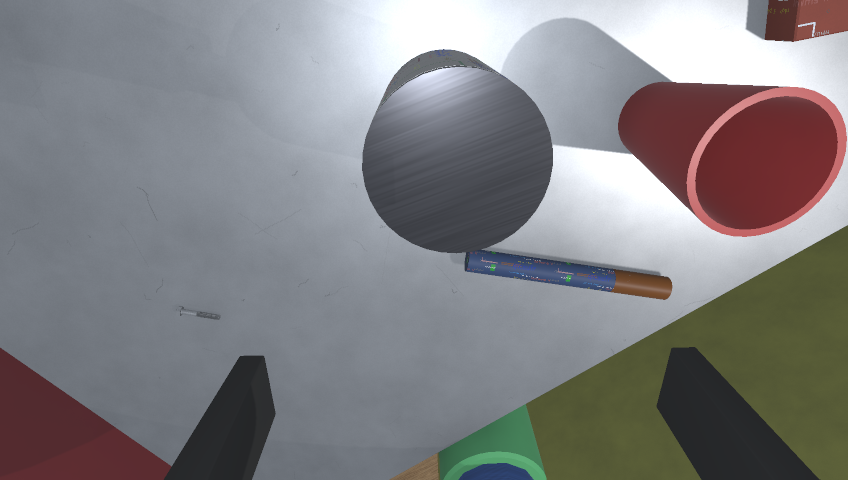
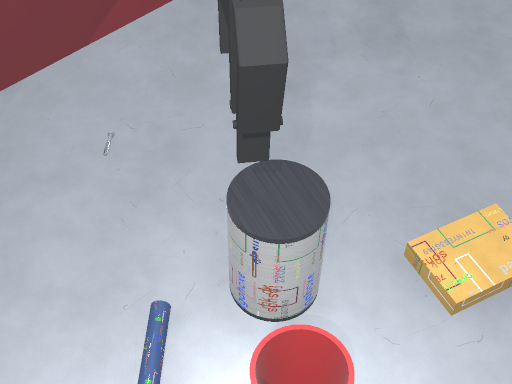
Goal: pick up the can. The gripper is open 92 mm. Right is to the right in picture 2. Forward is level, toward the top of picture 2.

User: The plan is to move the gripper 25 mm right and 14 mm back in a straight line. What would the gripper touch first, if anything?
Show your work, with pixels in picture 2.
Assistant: Path of the gripper's tip: (242, 100) to (284, 116)
Height above the table: 202 mm to 202 mm
Nothing is in the way.
Answer: Nothing
